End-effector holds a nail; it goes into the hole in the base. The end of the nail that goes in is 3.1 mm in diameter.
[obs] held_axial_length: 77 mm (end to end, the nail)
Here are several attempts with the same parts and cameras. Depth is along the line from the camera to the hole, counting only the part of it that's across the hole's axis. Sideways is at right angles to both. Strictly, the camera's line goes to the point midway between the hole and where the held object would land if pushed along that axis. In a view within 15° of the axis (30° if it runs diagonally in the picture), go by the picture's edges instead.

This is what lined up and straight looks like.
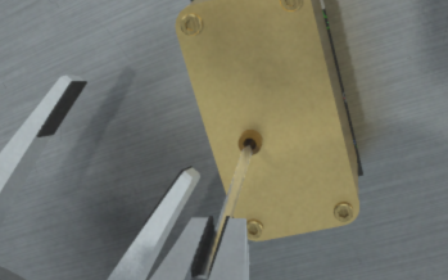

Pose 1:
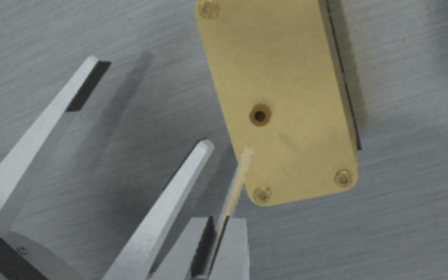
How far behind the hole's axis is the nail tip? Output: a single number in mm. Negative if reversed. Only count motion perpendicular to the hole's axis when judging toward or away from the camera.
-0.3
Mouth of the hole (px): x=259, y=116
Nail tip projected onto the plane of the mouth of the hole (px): x=259, y=115

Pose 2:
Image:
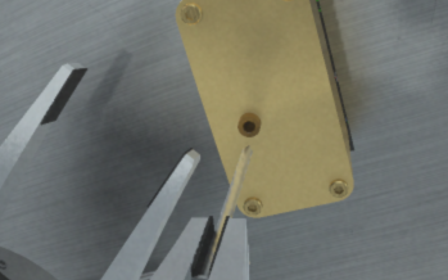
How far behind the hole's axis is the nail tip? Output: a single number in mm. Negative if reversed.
0.7
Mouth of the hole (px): x=248, y=127
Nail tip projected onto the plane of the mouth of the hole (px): x=252, y=129

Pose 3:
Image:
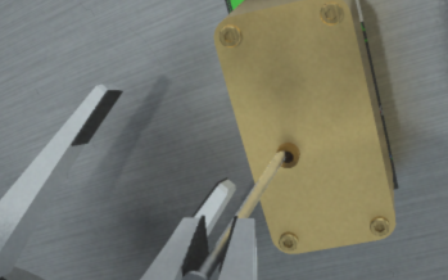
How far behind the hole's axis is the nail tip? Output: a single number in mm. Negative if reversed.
-1.8
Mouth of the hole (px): x=287, y=157
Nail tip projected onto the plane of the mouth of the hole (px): x=284, y=151

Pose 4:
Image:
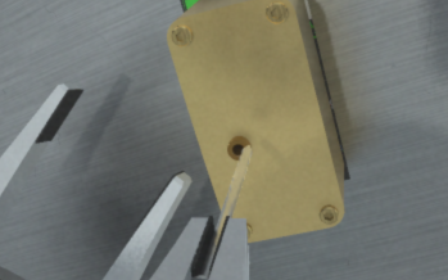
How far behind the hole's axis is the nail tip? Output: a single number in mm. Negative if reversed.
-6.6
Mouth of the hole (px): x=238, y=150
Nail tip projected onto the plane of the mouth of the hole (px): x=252, y=135

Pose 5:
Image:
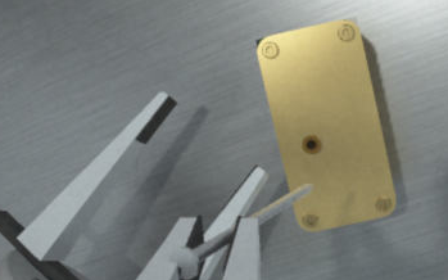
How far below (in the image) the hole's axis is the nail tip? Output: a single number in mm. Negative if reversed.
3.1
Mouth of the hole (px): x=311, y=145
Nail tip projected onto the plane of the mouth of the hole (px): x=319, y=152
